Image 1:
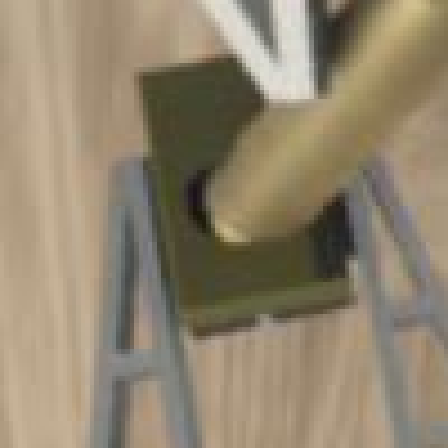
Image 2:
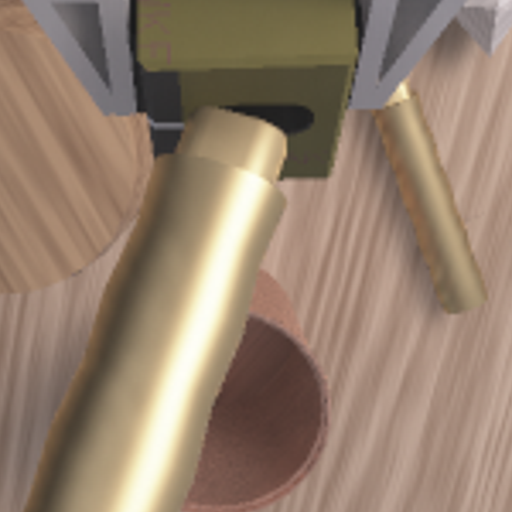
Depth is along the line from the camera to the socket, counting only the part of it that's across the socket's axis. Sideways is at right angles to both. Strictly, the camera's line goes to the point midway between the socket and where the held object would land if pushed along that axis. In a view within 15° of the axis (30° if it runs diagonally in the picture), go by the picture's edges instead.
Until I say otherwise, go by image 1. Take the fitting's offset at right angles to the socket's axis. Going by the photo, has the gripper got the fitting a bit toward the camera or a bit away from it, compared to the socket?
A bit toward the camera, 3.5 mm.
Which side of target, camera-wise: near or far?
Near.
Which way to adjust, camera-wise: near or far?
Far.
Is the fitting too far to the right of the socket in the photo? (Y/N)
Y
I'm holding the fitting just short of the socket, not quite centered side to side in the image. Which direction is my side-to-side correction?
Leftward.
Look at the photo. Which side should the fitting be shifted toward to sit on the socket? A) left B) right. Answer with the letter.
A
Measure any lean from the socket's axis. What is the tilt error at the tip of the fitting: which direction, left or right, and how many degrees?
Left, 19.7°
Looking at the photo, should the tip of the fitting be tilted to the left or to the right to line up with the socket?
To the right.
